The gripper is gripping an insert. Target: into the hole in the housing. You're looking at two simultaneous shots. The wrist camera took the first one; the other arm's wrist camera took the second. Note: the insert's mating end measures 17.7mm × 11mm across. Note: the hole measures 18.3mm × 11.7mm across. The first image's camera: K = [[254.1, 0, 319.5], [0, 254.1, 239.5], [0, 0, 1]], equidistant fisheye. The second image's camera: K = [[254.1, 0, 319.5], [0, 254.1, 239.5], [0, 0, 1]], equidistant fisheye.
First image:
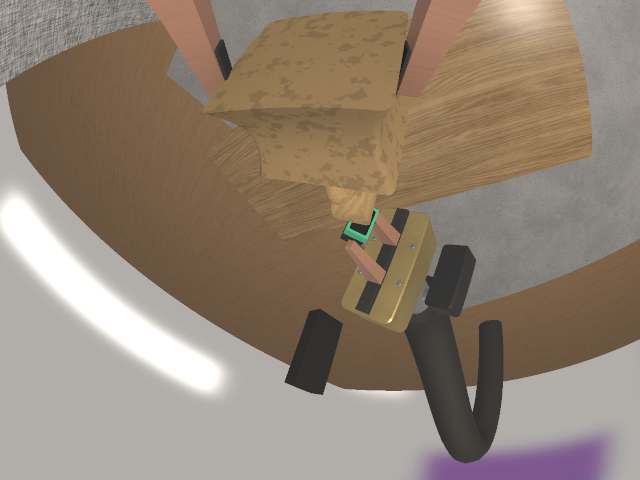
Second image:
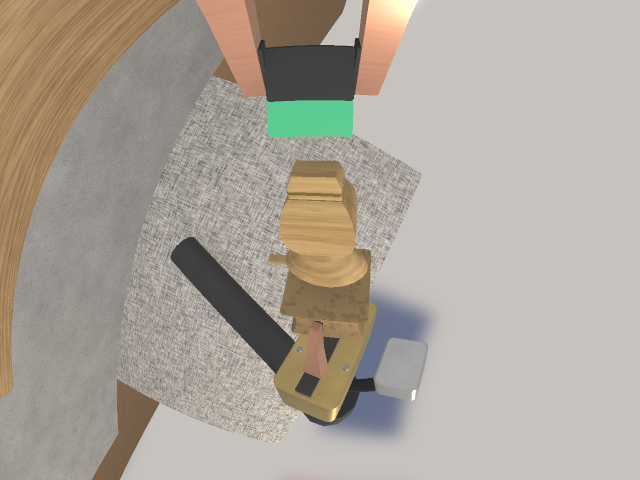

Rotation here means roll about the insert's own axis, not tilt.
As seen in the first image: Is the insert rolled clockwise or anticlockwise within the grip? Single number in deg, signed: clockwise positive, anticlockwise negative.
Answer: +16
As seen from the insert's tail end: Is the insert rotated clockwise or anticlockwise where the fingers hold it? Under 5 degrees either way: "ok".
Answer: Clockwise
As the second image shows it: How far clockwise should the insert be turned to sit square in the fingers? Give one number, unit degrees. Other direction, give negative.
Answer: +16
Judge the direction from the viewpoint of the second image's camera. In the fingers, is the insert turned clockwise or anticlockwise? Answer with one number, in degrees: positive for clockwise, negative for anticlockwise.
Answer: -16
